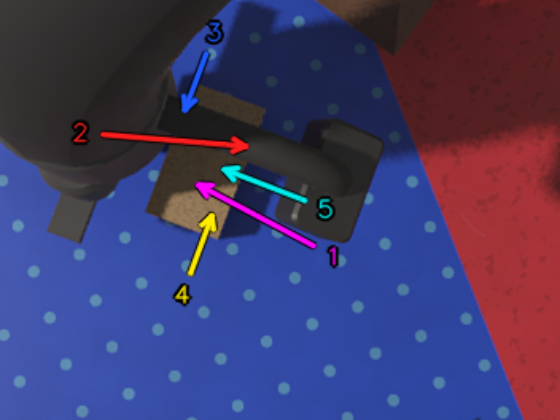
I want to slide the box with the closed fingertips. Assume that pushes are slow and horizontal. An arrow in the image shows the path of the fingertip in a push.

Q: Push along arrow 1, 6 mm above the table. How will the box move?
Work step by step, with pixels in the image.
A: The push goes from (313, 245) to (198, 184).
In the image, it goes mostly left.
The center of mass is at (206, 161).
The push's line passes below the center of mass.
Pushing left, below the center of mass, turns it clockwise.
Answer: It slides, and turns clockwise by about 25° (seen from above).
